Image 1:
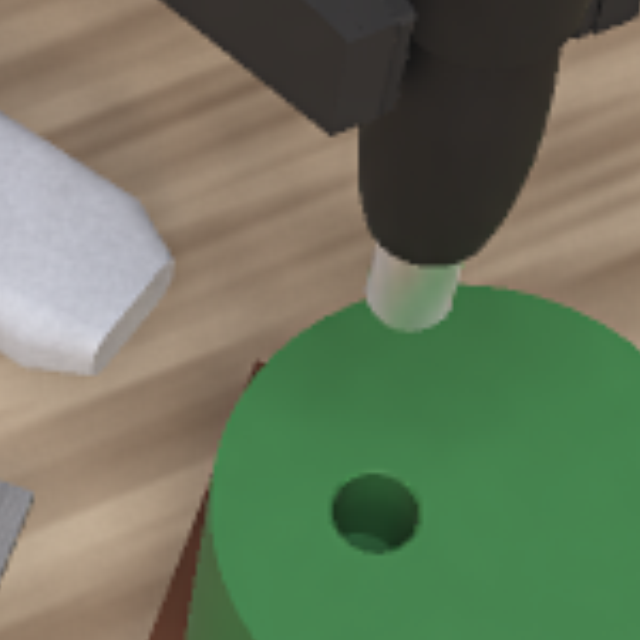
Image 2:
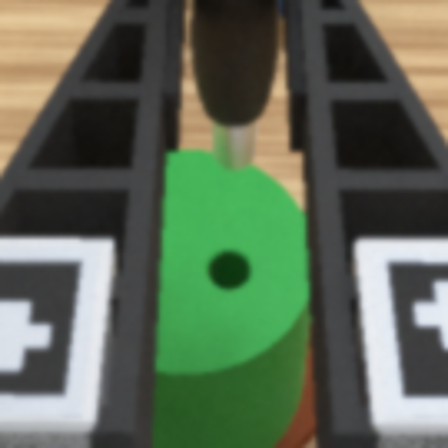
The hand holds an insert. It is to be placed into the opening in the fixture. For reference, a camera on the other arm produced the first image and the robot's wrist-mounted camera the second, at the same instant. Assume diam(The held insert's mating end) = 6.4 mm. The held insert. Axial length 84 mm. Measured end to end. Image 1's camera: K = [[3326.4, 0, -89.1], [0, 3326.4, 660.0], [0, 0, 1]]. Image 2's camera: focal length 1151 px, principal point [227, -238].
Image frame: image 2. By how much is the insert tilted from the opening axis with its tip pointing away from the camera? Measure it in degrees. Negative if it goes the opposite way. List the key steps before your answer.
Tip at [234, 156]
30 mm back along its center line: [234, 9]
If it were straight, that would be at [240, 2]
The difference has a component of 7.3 px nearer to the camera
At about 5.16 px/mm, that's 7.3 / 5.16 = 1.4 mm
Its tail end leans asin(1.4 / 30) = 3° that way, so its tip points further from the camera
Answer: +3
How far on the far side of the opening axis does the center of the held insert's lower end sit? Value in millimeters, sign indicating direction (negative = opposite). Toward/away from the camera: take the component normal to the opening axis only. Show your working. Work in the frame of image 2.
Image 2: tip at [234, 156], opening at [229, 269]
Image 1: tip at [407, 302], opening at [376, 511]
Let g be the gap along the axis, d the offset away from image 2's camera, and s the offset to the right in image 2
s ≈ 0.1 mm
In image 2 it looks 15.2 mm out along the axis: 0.59 g + 0.81 d = 15.2
In image 1 it looks 15.2 mm out along the axis: 0.44 g - 0.69 d - 0.57 s = 15.2
Solving: g = 29.9 mm, d = -3.0 mm
Answer: -3.0
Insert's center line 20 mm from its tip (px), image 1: [446, 144]
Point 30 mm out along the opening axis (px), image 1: [425, 334]
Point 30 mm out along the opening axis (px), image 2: [234, 140]
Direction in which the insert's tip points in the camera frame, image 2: [0.00, 0.84, 0.55]
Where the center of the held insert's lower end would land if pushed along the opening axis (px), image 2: [228, 285]
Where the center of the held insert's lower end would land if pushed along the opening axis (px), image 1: [359, 481]
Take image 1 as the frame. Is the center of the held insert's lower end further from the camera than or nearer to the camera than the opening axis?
Further
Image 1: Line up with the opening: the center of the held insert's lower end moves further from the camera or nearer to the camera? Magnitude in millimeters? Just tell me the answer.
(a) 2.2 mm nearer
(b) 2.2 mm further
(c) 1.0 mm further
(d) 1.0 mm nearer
a
